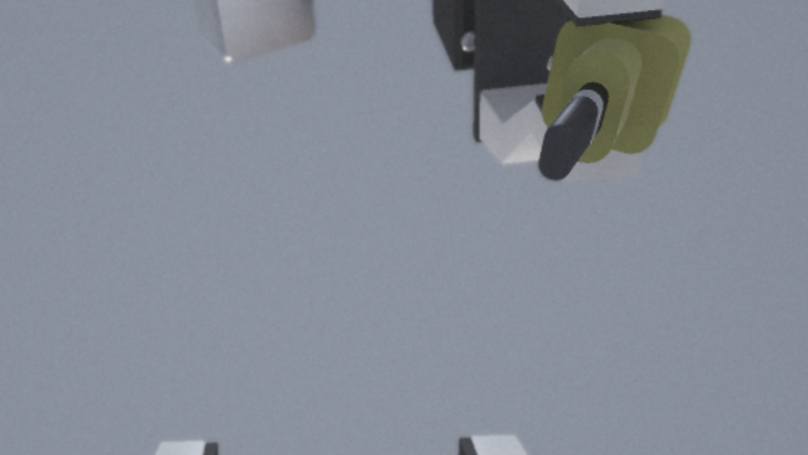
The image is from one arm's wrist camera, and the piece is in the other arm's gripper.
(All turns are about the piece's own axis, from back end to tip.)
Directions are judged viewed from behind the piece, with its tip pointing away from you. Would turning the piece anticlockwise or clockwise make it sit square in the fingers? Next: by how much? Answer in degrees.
8 deg clockwise

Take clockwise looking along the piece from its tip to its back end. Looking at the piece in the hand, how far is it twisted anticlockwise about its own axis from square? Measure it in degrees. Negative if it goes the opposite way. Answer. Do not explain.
-8
